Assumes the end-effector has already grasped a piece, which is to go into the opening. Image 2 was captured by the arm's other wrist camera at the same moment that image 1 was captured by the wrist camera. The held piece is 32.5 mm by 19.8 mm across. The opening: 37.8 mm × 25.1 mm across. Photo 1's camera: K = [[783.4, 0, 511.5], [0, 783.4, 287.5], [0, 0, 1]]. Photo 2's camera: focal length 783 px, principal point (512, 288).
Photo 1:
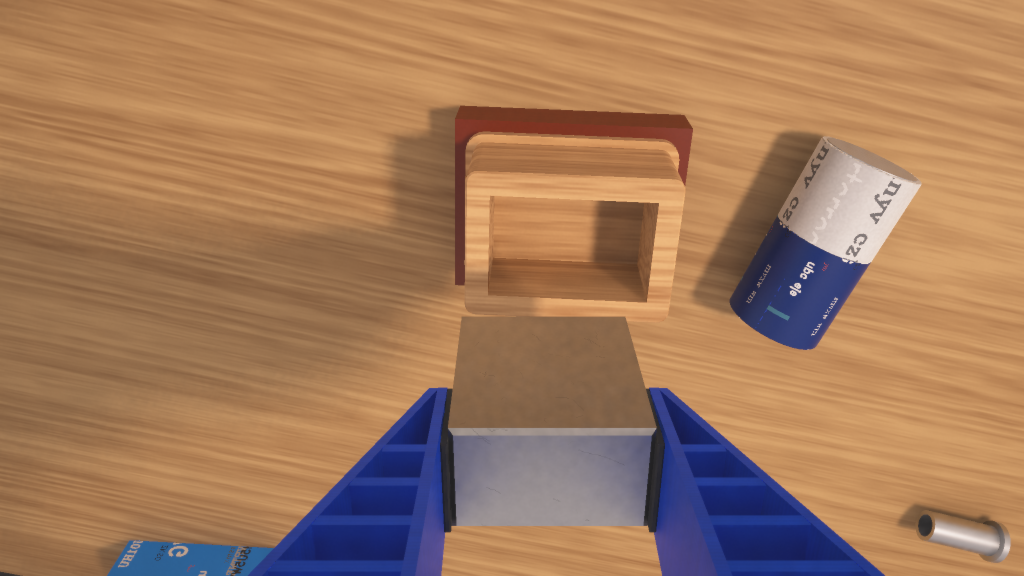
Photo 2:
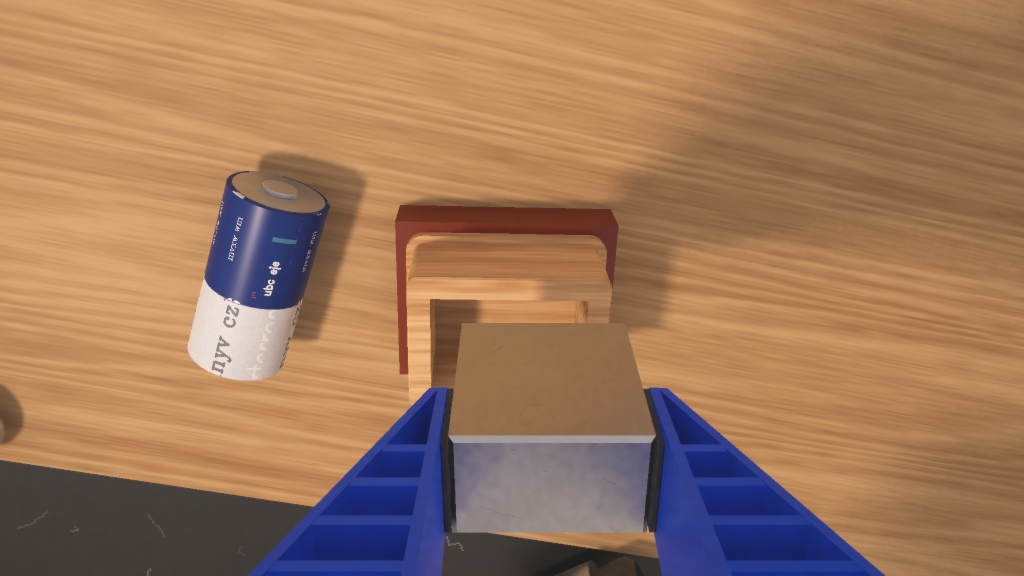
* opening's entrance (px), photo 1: (570, 250)
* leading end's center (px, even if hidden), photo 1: (542, 357)
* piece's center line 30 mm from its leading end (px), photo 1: (548, 447)
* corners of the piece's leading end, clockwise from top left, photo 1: (466, 318), (620, 318), (615, 394), (468, 394)
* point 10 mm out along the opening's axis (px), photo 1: (571, 269)
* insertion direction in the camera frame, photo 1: [0.04, -0.45, 0.89]
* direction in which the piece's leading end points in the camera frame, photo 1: [0.00, -0.43, 0.90]
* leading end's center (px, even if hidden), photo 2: (542, 363)
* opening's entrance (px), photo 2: (508, 346)
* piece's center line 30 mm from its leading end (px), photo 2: (548, 454)
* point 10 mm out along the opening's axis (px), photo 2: (509, 367)
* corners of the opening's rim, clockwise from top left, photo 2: (429, 299), (588, 301), (581, 391), (430, 390)
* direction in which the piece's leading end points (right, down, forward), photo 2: [0.00, -0.43, 0.90]
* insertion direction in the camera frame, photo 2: [-0.04, -0.41, 0.91]
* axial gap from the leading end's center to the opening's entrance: 28 mm
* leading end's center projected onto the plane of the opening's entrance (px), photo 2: (533, 304)
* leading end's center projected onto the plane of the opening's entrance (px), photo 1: (542, 294)
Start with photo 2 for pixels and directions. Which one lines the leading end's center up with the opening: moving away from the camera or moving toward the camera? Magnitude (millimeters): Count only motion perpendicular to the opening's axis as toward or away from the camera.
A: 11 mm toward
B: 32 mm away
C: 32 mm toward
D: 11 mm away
D
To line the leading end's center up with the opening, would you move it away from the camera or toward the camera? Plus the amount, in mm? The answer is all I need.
away, 11 mm
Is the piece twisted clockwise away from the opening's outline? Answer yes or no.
No
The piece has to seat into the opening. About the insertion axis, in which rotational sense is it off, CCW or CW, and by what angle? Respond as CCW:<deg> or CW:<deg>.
CCW:1.9
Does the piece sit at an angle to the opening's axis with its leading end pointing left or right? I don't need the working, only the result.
right
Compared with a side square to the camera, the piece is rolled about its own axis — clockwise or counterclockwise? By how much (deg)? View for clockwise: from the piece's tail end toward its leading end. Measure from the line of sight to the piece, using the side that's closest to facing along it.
clockwise, 4.3°
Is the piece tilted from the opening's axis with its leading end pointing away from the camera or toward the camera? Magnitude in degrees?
toward, 1.1°
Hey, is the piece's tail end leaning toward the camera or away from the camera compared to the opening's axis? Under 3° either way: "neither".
neither
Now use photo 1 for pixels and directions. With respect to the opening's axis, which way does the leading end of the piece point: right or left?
left
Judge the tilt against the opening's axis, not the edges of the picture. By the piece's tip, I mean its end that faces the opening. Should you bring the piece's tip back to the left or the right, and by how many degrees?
The right, 2.2°
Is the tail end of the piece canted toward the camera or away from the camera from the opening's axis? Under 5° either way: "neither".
neither
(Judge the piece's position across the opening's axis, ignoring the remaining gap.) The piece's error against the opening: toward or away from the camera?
Away
